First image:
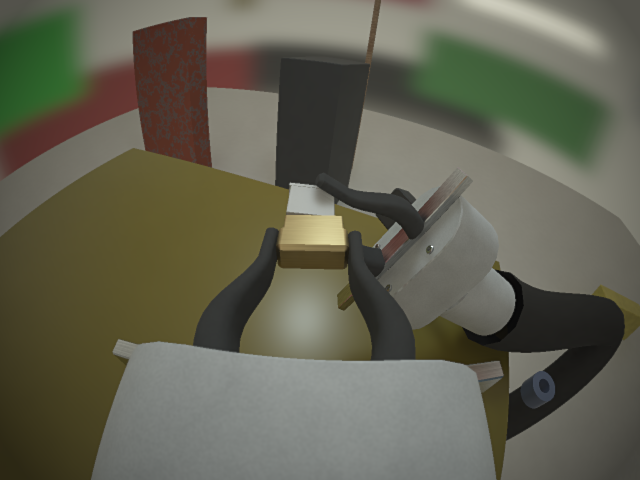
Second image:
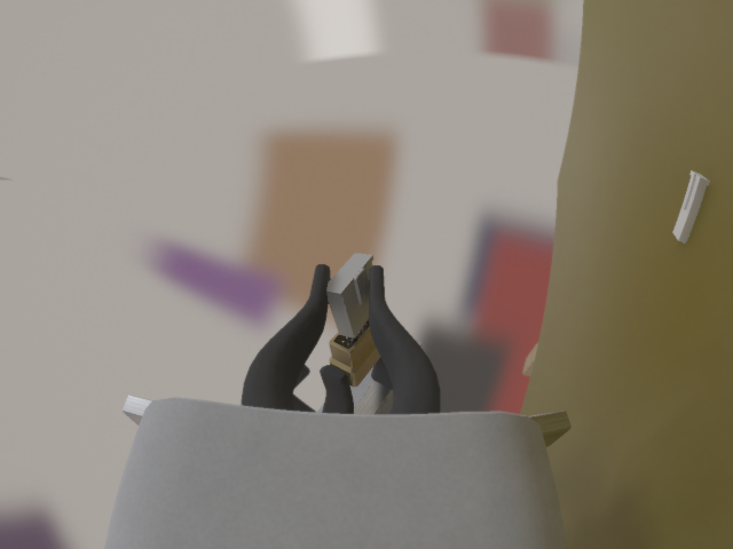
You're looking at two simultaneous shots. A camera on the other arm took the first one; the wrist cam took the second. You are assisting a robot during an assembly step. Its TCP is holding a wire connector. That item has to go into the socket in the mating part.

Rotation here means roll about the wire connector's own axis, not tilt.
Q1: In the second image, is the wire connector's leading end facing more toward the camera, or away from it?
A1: Away
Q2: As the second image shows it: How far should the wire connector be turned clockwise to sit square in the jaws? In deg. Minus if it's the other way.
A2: -27
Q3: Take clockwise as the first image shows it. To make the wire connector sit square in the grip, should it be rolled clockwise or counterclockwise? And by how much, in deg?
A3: Clockwise, 27 degrees
